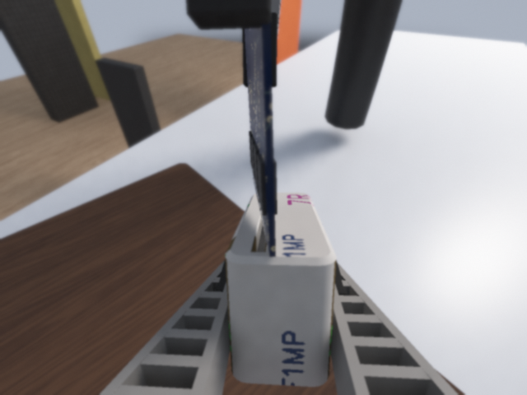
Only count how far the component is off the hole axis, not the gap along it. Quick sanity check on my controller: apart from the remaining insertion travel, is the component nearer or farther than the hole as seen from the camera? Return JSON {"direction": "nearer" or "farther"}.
{"direction": "nearer"}

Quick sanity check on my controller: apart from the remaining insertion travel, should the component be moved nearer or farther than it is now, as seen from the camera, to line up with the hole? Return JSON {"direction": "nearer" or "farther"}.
{"direction": "farther"}

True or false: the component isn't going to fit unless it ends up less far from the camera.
False

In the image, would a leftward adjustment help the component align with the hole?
No

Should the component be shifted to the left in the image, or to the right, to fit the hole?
It should be shifted to the right.

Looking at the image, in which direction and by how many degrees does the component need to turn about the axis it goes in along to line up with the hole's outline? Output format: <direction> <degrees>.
clockwise 9.3

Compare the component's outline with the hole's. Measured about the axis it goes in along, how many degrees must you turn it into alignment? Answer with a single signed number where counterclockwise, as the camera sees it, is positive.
-9.3 degrees

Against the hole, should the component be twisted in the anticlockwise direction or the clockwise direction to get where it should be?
clockwise

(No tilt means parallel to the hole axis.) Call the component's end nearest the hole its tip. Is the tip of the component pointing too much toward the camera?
No

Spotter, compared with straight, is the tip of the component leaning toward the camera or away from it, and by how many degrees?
Away from the camera, 8.2°

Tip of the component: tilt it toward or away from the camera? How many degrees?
Toward, 8.2°

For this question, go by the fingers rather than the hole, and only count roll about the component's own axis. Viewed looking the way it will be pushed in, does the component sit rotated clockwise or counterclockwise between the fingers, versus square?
counterclockwise

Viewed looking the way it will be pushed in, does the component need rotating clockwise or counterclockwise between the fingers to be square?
clockwise

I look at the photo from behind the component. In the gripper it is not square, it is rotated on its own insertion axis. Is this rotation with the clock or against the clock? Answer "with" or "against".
against
